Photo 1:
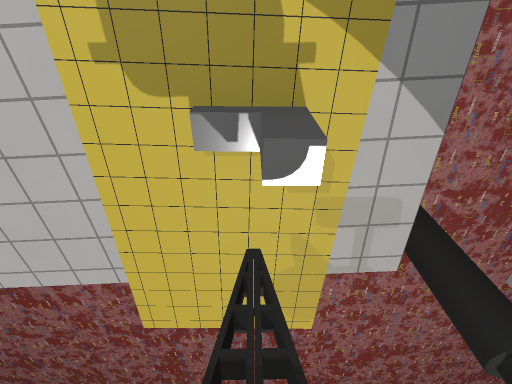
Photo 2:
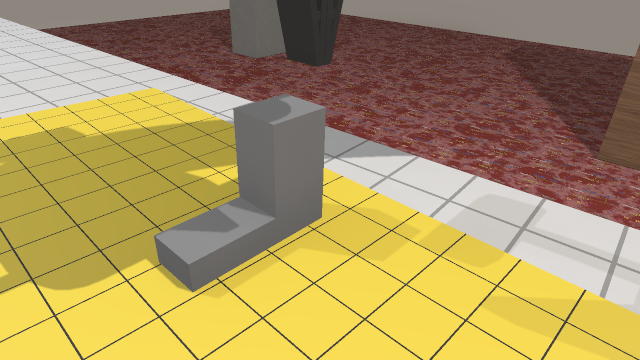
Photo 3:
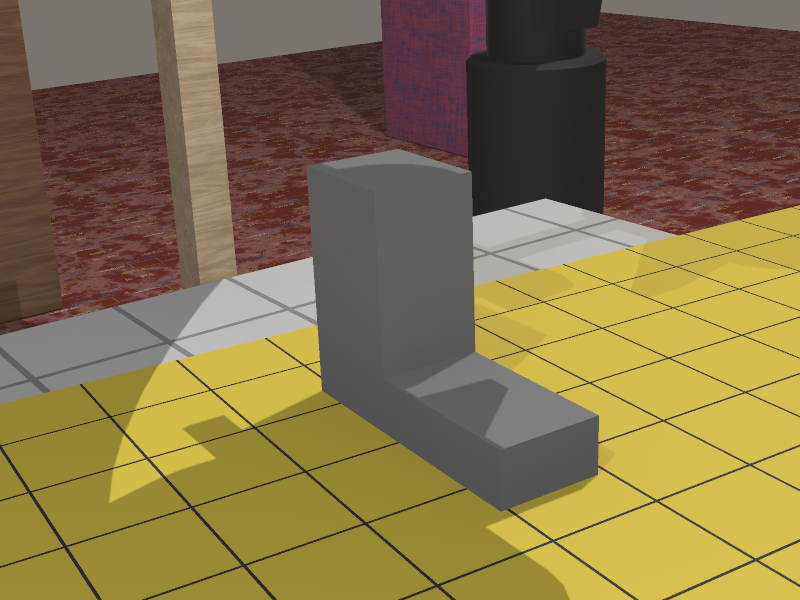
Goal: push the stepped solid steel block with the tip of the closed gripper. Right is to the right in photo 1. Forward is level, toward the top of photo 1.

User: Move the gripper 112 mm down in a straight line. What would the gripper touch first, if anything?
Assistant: The table
